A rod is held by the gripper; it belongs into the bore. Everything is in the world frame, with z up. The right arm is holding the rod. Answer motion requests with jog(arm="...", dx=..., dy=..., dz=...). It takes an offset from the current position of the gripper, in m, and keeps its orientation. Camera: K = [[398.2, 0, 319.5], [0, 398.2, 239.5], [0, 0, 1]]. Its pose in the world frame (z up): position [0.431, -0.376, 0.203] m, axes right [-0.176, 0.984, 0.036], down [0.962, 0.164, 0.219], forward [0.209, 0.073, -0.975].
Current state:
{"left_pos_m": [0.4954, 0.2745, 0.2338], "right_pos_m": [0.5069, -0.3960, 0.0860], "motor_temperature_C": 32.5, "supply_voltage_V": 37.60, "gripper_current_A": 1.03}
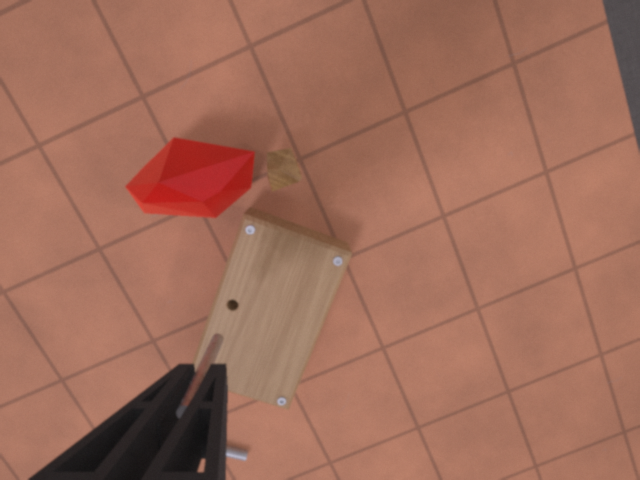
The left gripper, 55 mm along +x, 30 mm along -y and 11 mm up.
jog(arm="left", dx=0.0550, dy=-0.0300, dz=0.0110)
